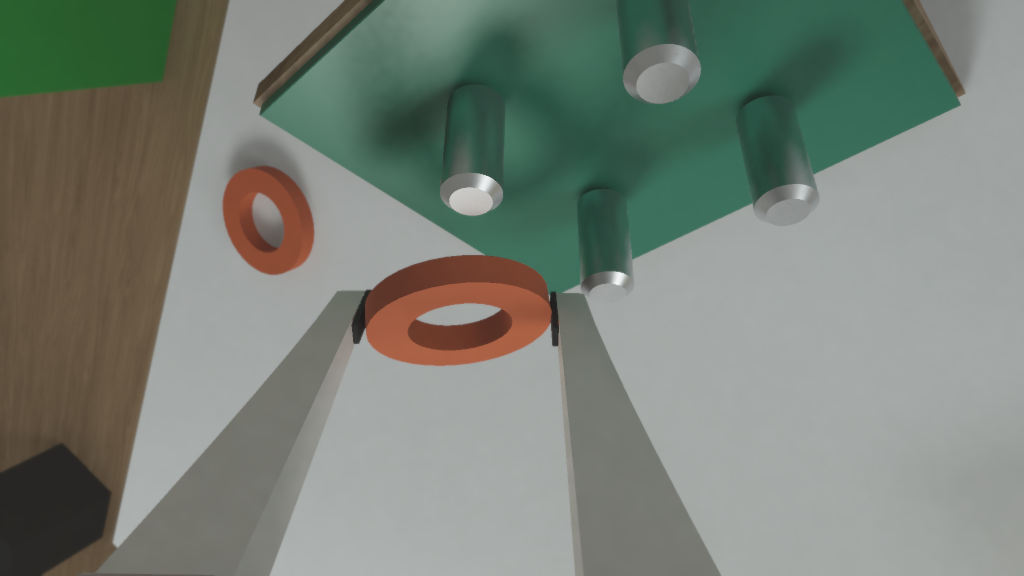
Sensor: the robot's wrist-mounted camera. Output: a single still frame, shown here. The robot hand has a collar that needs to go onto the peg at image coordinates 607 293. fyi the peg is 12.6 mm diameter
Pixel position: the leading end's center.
(457, 302)
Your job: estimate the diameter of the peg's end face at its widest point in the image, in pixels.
37 px
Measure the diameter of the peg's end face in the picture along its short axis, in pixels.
20 px
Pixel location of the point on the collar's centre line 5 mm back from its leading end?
(459, 321)
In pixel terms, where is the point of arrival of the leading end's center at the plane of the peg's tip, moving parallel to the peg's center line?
(458, 288)
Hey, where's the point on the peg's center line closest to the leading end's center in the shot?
(608, 307)
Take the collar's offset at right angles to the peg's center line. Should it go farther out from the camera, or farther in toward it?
Farther out from the camera, 2.2 mm.
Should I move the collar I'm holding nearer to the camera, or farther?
I should move it farther.
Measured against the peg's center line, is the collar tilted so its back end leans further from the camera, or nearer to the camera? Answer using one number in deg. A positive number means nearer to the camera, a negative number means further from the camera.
-5
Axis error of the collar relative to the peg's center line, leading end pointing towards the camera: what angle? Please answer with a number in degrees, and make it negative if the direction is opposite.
5
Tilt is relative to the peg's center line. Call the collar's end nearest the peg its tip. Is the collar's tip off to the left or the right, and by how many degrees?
The left, 8°
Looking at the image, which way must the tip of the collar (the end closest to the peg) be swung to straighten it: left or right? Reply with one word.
right
